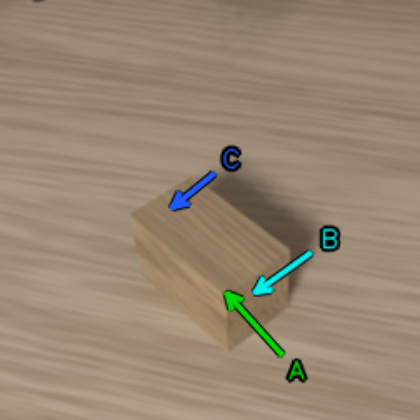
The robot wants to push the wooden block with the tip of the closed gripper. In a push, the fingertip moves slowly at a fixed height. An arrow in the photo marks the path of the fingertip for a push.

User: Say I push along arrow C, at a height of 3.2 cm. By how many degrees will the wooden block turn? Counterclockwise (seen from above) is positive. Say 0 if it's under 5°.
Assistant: 16
